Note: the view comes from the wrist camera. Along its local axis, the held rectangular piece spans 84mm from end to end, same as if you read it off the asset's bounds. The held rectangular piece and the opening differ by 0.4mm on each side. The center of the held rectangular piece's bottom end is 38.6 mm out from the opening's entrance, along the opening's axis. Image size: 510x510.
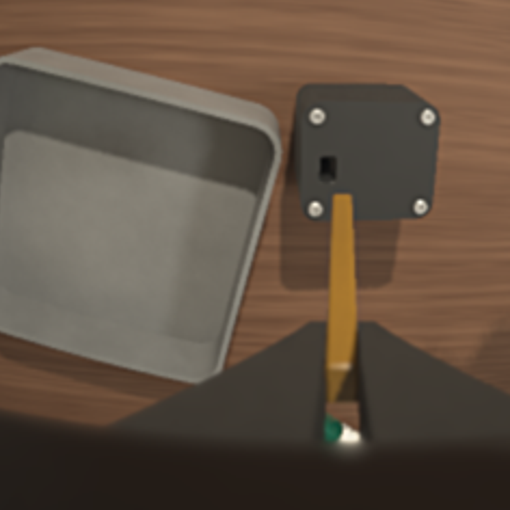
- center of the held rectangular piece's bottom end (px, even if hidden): [342, 208]
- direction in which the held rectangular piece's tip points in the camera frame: [0.00, -0.34, 0.94]
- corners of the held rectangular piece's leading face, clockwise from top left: [334, 195], [349, 195], [349, 220], [334, 220]
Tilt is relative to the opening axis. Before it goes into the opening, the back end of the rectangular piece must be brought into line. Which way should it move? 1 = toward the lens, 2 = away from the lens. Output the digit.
2
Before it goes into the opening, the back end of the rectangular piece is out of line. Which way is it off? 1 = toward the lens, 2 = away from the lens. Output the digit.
1
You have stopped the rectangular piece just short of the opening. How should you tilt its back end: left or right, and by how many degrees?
Right, 7.1°
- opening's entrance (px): [328, 169]
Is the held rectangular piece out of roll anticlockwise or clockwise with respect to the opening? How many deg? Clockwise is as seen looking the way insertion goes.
anticlockwise, 1.9°
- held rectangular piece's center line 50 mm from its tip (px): [342, 290]
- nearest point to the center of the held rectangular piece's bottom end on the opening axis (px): [341, 208]
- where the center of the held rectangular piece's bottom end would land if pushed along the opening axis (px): [328, 169]
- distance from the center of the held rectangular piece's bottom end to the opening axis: 0.2 mm
